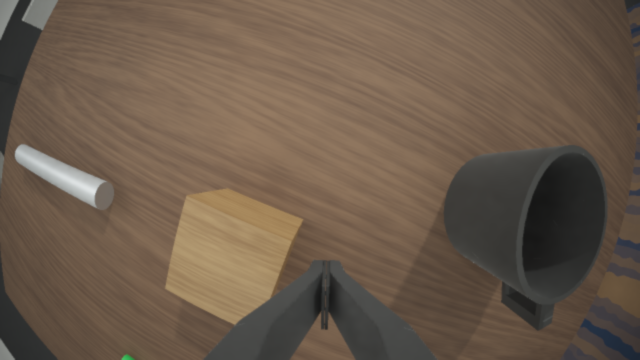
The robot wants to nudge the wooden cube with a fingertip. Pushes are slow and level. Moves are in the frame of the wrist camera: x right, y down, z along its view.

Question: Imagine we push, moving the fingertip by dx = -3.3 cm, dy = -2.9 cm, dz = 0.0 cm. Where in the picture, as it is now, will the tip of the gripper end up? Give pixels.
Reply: [263, 226]

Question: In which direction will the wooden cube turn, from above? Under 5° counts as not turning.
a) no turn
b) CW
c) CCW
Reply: c

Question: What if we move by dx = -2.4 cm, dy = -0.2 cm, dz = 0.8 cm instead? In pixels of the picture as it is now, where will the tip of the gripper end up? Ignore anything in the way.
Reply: [283, 270]

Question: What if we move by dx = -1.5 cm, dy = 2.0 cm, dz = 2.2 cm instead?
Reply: [302, 295]
